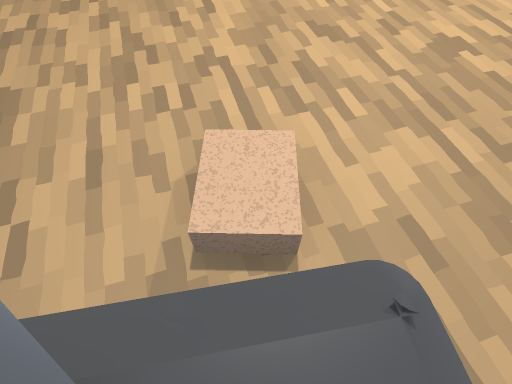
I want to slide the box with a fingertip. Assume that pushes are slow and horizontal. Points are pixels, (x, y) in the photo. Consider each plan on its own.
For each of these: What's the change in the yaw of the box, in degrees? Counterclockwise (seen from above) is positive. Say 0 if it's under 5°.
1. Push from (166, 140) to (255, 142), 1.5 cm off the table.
-34
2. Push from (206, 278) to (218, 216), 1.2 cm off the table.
-7
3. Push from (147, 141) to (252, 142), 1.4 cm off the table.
-32
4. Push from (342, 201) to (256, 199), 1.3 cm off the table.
-16
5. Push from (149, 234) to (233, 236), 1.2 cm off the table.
26
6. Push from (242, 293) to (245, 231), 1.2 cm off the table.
0
